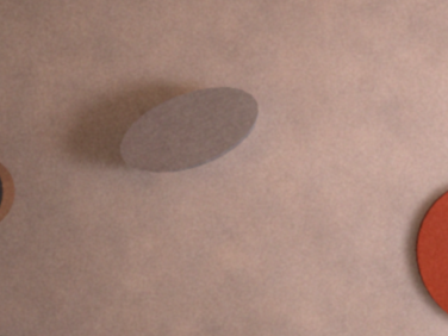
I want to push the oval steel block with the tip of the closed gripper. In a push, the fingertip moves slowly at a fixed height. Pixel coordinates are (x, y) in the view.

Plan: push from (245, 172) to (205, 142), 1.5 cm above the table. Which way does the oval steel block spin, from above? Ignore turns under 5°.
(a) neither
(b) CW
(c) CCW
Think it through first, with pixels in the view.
In the view, it goes mostly left.
The center of mass is at (191, 130).
The push's line passes through the center of mass.
Pushing left, through the center of mass, slides it with almost no turn.
Answer: a
